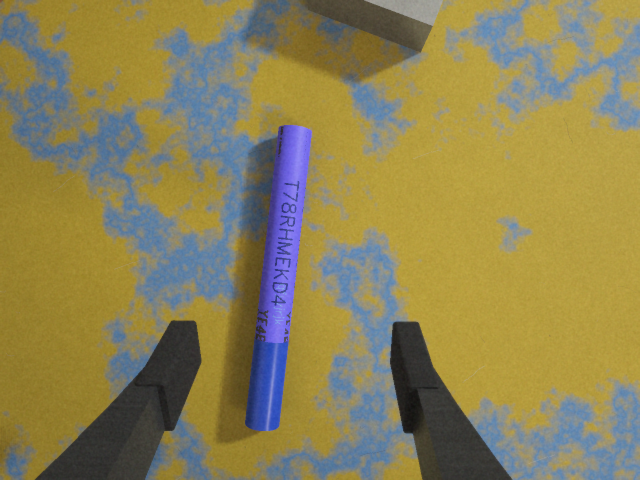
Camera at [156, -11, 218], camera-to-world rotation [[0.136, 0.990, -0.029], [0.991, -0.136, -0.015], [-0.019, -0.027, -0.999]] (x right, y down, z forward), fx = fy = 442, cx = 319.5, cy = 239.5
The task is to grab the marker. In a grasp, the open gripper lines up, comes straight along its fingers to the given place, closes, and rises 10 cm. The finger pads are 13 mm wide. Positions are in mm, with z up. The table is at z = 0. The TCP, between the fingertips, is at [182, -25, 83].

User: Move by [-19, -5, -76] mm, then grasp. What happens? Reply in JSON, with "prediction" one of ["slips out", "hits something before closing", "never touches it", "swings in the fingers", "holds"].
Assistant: {"prediction": "holds"}

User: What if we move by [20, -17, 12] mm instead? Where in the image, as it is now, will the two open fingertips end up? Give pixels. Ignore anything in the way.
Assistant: [135, 431] and [346, 433]

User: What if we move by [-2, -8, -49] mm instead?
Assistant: [214, 315] and [355, 316]

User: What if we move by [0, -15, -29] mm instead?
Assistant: [181, 331] and [339, 332]

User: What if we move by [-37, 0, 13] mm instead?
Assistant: [169, 219] and [378, 219]

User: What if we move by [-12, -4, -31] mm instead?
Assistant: [207, 293] and [362, 294]

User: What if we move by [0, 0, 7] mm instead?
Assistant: [192, 346] and [394, 348]

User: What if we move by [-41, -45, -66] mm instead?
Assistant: [132, 236] and [259, 236]

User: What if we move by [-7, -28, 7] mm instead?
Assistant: [94, 336] and [294, 337]
